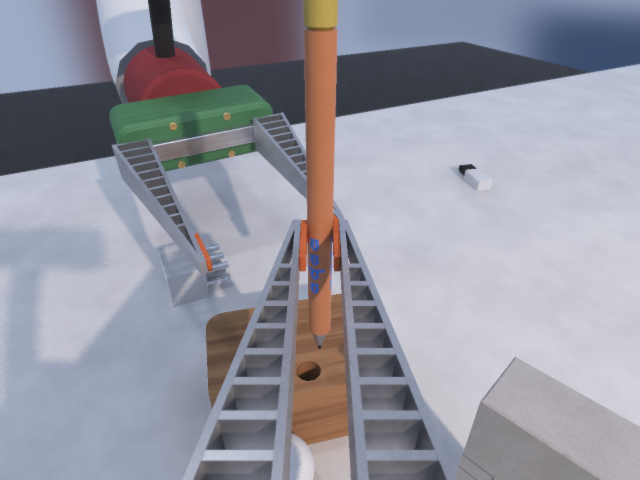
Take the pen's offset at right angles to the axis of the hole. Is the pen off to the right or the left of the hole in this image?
The right
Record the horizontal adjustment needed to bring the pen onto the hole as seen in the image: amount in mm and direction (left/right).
5 mm left
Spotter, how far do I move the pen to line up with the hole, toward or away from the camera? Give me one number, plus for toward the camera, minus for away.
-2 mm
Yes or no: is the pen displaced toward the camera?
Yes
